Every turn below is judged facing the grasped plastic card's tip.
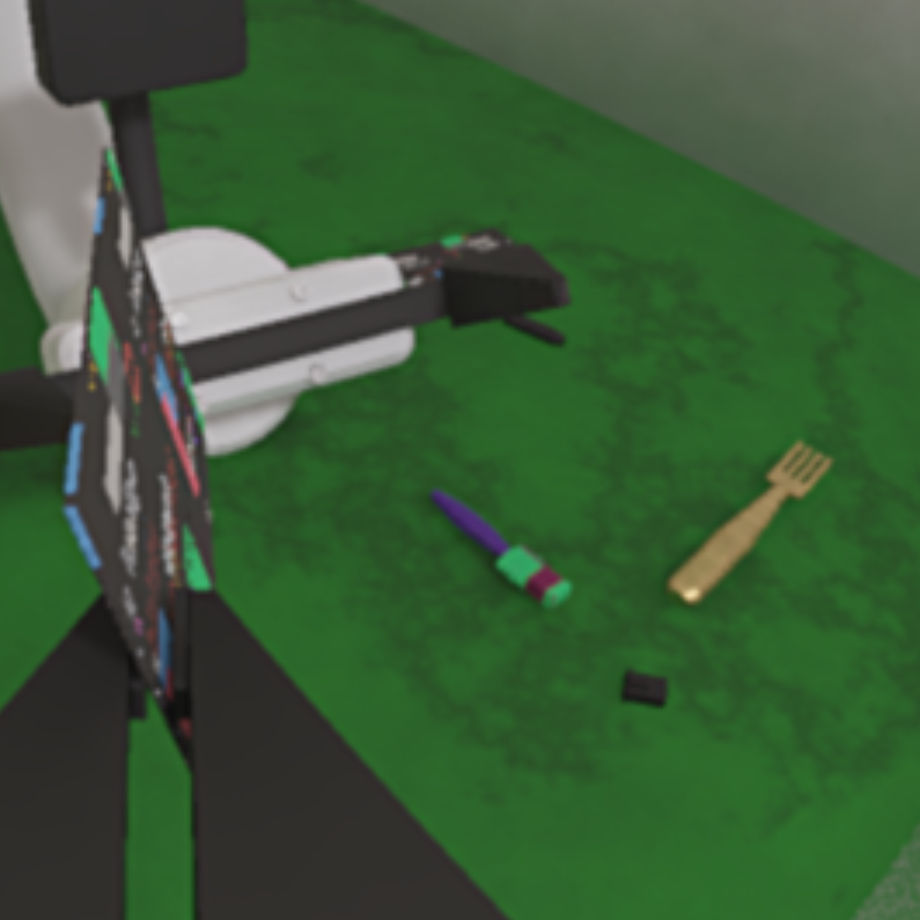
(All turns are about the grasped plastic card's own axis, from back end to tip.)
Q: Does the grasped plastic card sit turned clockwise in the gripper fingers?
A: yes

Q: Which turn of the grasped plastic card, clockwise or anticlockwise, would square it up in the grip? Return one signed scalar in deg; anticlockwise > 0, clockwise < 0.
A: 17

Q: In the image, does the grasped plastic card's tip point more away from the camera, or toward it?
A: away
